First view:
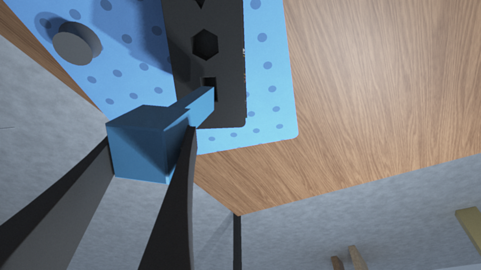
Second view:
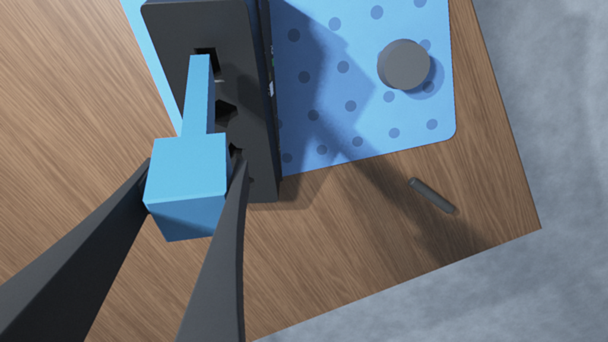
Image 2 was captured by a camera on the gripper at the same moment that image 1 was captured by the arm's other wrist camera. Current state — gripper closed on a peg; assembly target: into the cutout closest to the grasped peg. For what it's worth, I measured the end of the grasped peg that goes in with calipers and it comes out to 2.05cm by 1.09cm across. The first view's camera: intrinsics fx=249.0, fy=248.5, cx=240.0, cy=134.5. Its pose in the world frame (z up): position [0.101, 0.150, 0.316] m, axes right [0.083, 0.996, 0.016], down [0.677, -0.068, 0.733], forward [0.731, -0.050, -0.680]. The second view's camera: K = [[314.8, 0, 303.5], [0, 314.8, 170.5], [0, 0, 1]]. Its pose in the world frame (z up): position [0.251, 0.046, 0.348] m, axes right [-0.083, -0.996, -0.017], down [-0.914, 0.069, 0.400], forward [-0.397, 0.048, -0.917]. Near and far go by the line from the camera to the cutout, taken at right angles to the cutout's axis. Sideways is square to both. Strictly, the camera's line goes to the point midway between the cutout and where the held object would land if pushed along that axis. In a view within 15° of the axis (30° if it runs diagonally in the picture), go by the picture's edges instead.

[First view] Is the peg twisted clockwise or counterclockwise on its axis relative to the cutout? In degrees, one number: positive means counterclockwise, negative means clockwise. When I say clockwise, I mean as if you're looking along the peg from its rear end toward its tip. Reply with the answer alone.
-4
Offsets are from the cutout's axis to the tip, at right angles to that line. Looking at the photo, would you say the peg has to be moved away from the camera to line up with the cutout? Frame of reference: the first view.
No
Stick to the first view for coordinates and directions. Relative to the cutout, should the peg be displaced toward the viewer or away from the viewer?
Toward the viewer
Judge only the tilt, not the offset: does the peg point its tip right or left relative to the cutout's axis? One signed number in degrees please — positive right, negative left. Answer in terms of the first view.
+10
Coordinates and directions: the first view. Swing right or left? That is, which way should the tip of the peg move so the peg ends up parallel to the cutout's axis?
Left
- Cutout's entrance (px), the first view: x=209, y=89
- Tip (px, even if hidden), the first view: x=208, y=97
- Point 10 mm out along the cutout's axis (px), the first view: x=207, y=92
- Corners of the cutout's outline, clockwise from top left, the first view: x=200, y=77, x=214, y=77, x=217, y=101, x=203, y=101
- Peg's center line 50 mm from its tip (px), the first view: x=186, y=115
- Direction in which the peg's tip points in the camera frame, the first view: [0.18, -0.38, 0.91]
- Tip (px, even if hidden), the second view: x=203, y=69
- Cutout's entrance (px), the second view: x=209, y=65
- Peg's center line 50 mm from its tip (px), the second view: x=200, y=120
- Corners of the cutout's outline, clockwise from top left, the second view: x=195, y=49, x=215, y=48, x=223, y=80, x=204, y=81
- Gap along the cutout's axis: 12.8 mm
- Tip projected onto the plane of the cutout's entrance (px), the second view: x=207, y=60
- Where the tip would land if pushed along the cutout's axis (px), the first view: x=209, y=93
